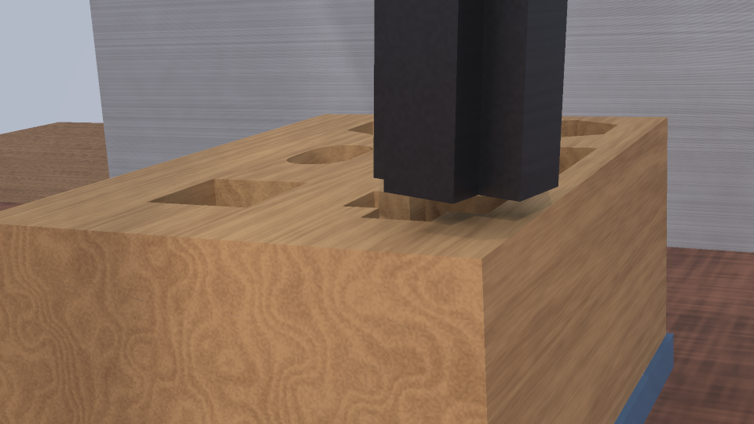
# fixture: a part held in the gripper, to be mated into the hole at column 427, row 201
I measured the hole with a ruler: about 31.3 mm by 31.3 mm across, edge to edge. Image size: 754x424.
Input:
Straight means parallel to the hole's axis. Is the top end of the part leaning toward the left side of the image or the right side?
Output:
Right side
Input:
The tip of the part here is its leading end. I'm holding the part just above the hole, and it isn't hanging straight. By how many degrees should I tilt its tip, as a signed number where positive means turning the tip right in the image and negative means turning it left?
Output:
4°
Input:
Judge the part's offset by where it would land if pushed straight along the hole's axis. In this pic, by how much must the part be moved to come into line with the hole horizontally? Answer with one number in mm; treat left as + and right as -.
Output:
+7 mm
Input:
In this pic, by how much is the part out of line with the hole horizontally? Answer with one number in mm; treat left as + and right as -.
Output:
-7 mm
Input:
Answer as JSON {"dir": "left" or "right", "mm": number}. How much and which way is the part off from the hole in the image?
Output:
{"dir": "right", "mm": 7}
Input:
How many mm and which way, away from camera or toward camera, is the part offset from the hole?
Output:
17 mm toward the camera.
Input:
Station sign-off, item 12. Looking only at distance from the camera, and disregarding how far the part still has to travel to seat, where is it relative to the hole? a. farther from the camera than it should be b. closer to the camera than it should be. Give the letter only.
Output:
b
